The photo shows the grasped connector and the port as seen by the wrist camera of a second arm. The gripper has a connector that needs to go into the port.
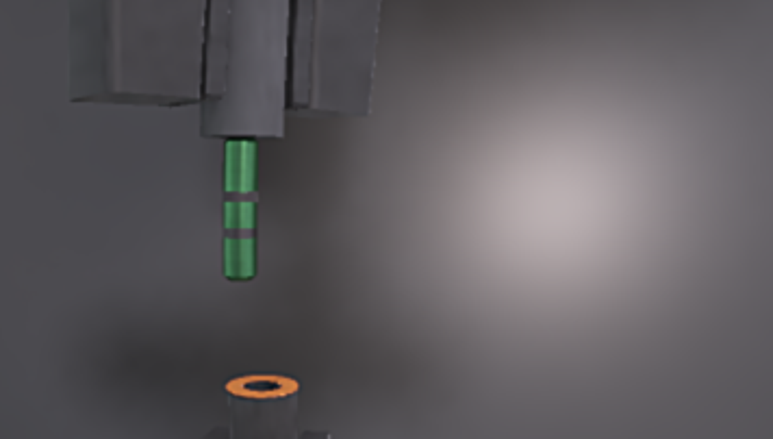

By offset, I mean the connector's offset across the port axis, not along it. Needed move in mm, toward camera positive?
-2.6 mm
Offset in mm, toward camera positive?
2.6 mm
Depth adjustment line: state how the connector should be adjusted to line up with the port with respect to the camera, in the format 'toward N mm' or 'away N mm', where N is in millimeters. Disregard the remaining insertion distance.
away 2.6 mm
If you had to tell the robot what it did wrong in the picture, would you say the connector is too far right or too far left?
I'd say it's too far left.
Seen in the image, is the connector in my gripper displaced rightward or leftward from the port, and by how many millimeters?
Leftward, 2.1 mm
